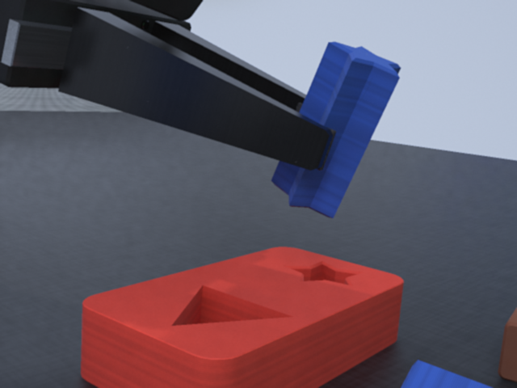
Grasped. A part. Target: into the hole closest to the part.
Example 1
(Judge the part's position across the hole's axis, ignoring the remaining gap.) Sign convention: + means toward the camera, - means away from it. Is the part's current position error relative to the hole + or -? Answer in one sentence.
The error is +.
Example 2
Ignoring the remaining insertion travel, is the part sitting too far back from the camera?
No.
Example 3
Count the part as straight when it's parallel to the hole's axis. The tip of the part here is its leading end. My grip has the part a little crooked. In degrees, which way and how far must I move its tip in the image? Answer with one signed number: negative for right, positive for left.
-18°
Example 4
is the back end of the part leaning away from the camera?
no
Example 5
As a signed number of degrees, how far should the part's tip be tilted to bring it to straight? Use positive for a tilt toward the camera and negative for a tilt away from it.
+14°
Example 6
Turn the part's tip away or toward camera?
toward
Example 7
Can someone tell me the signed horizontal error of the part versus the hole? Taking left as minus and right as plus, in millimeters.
-11.0 mm
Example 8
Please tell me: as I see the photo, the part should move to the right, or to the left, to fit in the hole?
To the right
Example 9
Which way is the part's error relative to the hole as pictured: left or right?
Left
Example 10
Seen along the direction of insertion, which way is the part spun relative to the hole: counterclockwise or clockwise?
It's spun counterclockwise.
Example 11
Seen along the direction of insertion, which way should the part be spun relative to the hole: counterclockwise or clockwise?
It should be spun clockwise.
